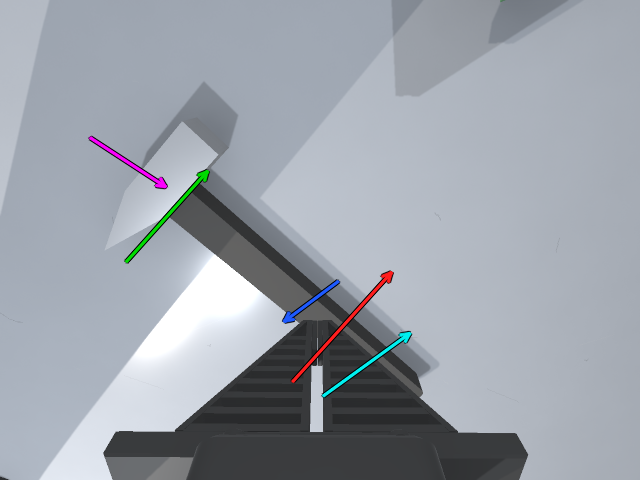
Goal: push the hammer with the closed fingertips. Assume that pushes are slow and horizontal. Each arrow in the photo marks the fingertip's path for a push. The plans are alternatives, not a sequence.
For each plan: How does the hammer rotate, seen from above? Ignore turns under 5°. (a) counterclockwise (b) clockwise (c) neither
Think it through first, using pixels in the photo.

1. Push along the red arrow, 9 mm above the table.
Center of mass: (190, 201)
Path: (293, 381) to (390, 272)
Looking along the push, its line passes 124 mm right of the center of mass.
Pushing on the right turns it counterclockwise.
Answer: a

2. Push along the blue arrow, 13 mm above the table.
Center of mass: (190, 201)
Path: (337, 281) to (284, 320)
Looking along the push, its line passes 95 mm left of the center of mass.
Pushing on the left turns it clockwise.
Answer: b
